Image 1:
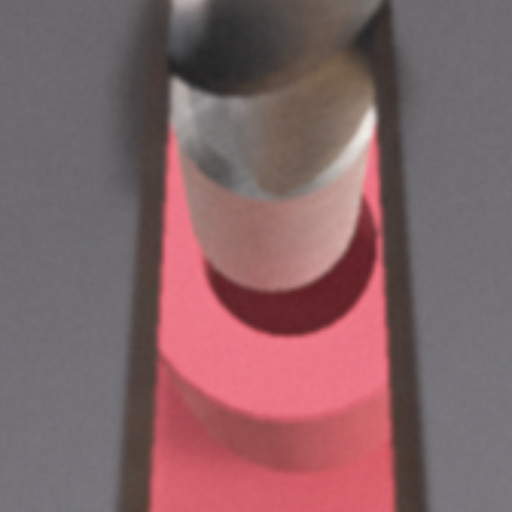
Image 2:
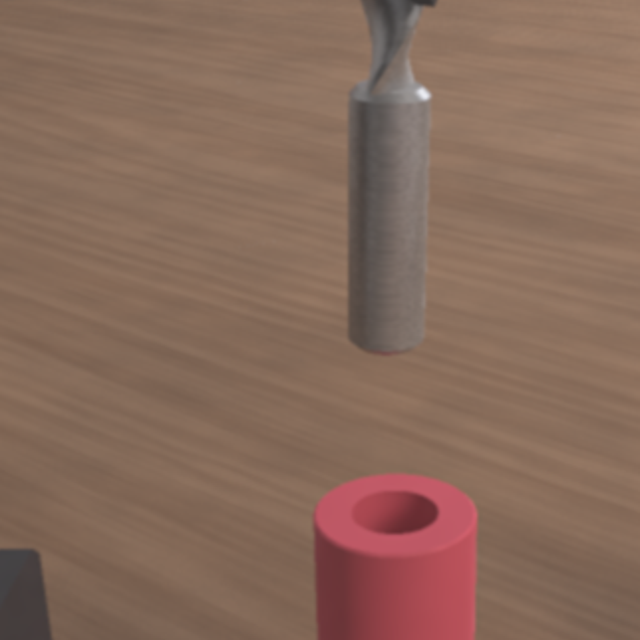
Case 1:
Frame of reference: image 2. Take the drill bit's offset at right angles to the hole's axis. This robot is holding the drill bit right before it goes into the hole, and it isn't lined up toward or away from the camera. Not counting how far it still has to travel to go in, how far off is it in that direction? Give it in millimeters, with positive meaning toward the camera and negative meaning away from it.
+1.1 mm
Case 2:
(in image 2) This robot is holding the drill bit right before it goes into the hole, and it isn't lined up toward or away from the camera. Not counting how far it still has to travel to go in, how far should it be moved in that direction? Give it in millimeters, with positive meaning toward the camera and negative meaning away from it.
-1.1 mm
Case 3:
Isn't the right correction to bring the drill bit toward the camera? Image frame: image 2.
No
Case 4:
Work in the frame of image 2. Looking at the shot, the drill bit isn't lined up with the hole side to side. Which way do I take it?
Right
